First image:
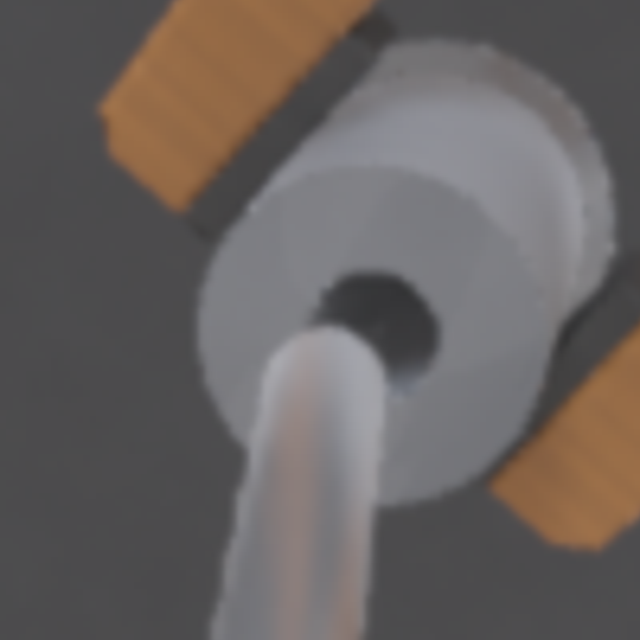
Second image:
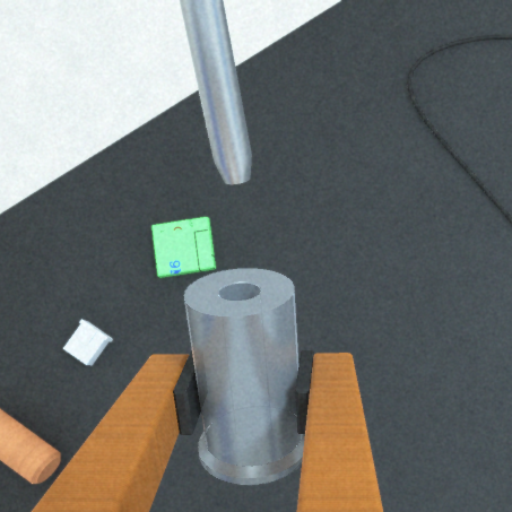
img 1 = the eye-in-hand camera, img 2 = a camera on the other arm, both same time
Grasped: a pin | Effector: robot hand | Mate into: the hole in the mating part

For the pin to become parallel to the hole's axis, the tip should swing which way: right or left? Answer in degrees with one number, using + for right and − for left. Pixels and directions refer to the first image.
5
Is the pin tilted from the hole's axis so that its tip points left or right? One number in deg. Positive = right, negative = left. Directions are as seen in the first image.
-5
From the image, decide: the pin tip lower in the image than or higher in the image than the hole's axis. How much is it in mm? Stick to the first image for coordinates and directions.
Higher, 3 mm
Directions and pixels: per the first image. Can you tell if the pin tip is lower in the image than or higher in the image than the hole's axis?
Higher
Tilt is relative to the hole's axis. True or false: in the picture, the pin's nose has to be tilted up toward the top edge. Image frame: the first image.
False
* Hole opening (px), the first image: (372, 336)
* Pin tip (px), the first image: (327, 367)
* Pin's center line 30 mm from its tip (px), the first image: (295, 585)
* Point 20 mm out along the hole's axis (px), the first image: (320, 434)
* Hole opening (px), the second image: (239, 290)
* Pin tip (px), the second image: (237, 180)
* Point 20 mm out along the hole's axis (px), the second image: (227, 169)
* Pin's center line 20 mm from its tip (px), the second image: (207, 31)
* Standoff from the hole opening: 19 mm
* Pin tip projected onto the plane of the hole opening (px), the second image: (248, 297)
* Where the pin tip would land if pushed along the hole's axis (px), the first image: (376, 281)
